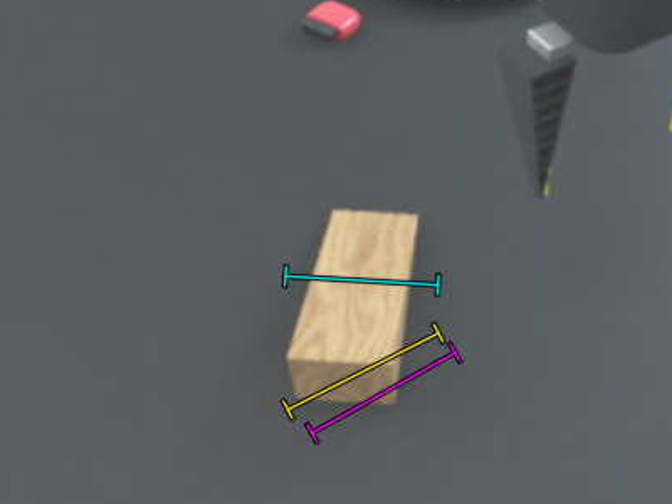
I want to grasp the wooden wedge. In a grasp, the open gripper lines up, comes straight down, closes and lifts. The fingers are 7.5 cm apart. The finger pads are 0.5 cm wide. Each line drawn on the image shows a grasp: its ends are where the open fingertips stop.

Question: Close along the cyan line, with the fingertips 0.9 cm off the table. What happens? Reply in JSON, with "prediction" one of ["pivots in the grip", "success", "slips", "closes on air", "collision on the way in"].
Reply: {"prediction": "success"}
